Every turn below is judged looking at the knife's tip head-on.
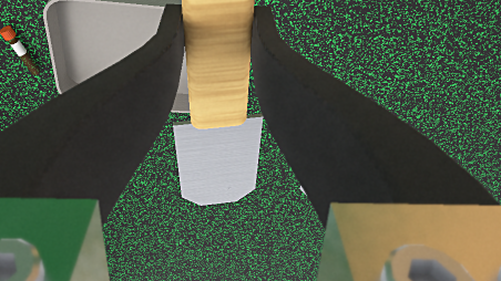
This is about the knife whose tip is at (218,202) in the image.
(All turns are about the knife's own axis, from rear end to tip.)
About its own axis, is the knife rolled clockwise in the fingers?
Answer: Yes
